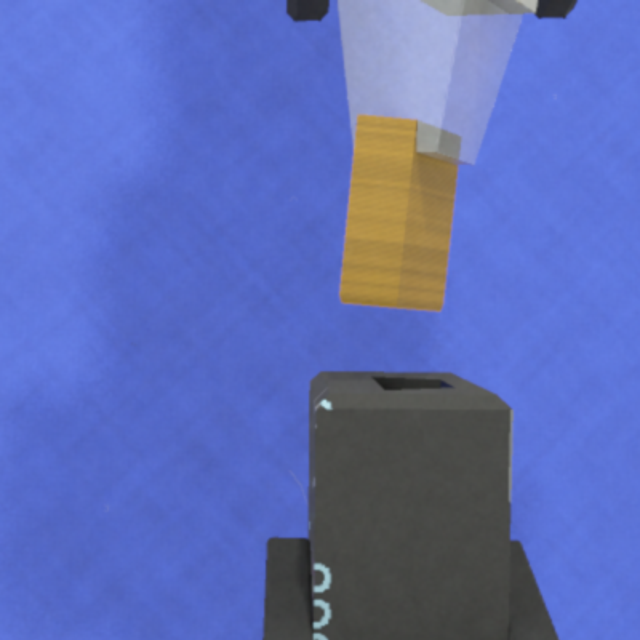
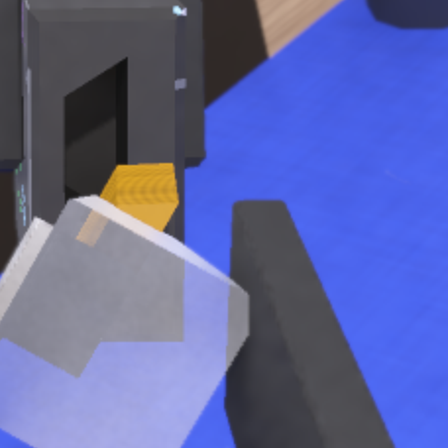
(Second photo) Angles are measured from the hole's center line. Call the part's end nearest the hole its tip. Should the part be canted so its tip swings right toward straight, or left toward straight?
Left
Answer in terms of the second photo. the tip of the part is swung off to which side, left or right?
right
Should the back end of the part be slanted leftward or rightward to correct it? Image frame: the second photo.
It should be slanted rightward.
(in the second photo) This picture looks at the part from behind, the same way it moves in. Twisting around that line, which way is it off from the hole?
Clockwise.
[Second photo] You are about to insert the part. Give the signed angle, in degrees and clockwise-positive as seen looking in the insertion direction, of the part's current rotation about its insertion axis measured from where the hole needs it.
+28.9°
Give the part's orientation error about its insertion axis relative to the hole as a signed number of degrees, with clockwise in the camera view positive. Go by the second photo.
28.9°
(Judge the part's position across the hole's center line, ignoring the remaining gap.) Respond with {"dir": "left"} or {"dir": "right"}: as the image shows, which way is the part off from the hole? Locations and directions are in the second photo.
{"dir": "right"}
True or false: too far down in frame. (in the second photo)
True
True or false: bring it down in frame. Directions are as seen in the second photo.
False
